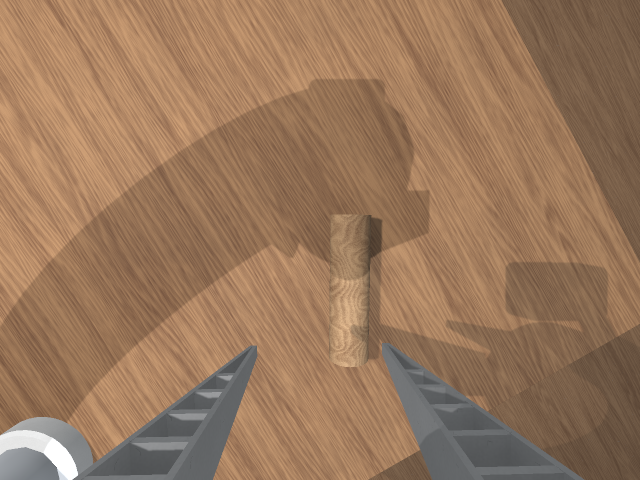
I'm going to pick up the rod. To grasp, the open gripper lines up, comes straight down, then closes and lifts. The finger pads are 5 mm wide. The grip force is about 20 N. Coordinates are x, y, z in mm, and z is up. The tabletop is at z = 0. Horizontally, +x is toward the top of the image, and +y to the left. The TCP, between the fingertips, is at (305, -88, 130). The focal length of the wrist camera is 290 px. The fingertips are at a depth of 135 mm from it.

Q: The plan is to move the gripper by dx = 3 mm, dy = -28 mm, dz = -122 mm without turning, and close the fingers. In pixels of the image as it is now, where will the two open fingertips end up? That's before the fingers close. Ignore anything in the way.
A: (317, 285) and (382, 284)

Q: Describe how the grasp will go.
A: It's held firmly, and lifts cleanly.

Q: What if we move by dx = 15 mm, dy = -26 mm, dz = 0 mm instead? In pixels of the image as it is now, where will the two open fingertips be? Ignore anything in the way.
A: (312, 319) and (438, 317)

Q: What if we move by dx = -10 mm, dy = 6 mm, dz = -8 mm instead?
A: (248, 362) and (365, 359)

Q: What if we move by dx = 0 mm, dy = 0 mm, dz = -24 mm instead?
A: (266, 330) and (372, 328)

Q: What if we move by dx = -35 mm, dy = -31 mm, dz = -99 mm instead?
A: (320, 337) and (391, 336)

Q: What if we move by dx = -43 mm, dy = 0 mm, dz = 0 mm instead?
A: (258, 438) and (380, 435)

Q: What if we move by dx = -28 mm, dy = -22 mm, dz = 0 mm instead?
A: (305, 408) and (427, 405)

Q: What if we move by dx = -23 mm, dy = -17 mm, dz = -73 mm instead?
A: (302, 336) and (382, 335)
